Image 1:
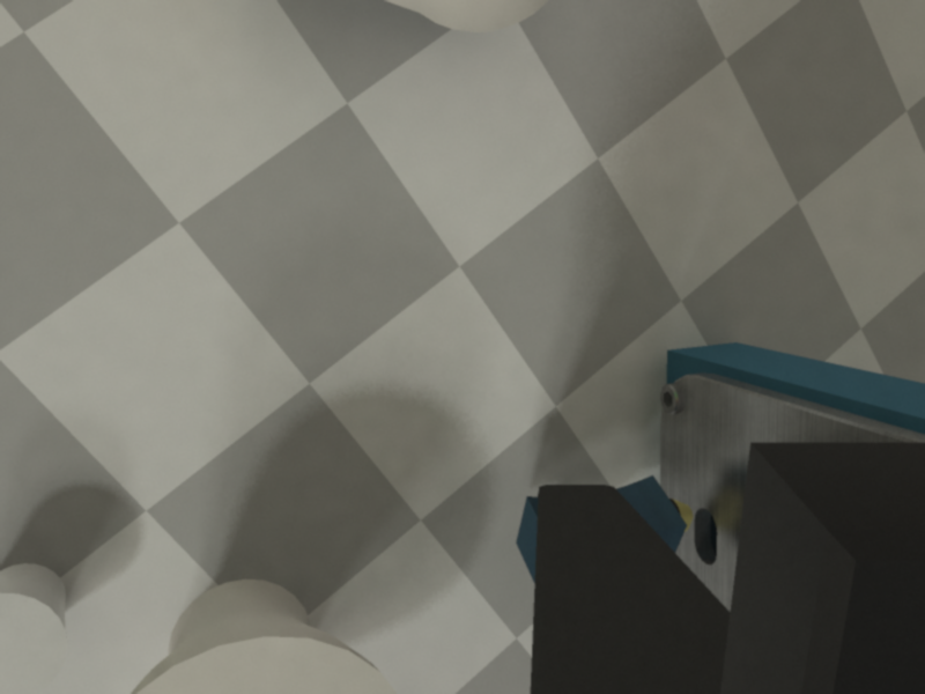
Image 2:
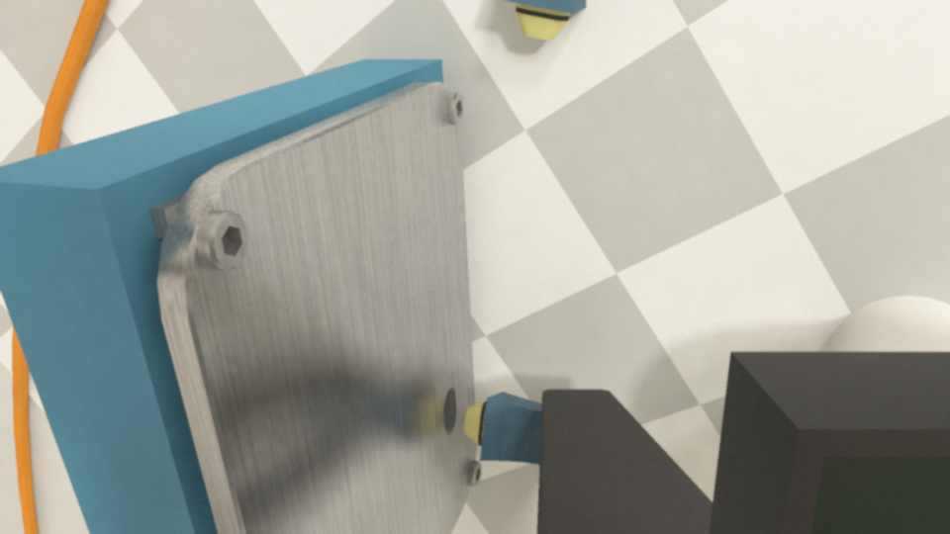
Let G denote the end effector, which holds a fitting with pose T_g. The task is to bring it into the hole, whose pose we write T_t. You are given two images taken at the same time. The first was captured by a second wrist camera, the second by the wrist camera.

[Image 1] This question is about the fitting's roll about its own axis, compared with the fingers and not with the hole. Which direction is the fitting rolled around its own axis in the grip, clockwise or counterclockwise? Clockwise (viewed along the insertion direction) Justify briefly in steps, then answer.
Across its tip, its midline runs from [681, 511] to [690, 524]
Square in the fingers, that would run from [680, 513] to [691, 521]
So it's rolled about 20° clockwise
Answer: clockwise

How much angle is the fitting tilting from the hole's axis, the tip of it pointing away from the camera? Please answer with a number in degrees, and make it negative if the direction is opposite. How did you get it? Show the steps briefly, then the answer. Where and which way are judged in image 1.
If it were straight, the fitting would be seen about 58° from end-on
It's seen about 58° from end-on
Its rear end leans 58 - 58 = 0°
Answer: 0

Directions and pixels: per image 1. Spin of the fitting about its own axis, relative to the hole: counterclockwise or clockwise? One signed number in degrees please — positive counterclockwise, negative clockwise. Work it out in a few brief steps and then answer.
Across its tip, its midline runs from [681, 511] to [690, 524]
Matched to the hole, that would run from [680, 514] to [691, 520]
So it's rolled about 28° clockwise
Answer: -28
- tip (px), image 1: [685, 517]
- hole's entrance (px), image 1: [705, 536]
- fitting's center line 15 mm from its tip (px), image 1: [612, 531]
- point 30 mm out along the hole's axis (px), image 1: [553, 567]
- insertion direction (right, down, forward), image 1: [0.95, -0.09, 0.31]
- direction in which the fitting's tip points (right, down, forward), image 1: [0.95, -0.09, 0.31]
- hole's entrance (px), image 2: [450, 411]
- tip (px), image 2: [467, 420]
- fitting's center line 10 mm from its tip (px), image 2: [514, 428]
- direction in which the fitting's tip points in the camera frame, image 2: [-0.95, -0.09, 0.31]
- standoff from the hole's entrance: 2.6 mm
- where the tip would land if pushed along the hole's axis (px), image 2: [455, 418]
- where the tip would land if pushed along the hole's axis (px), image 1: [698, 515]
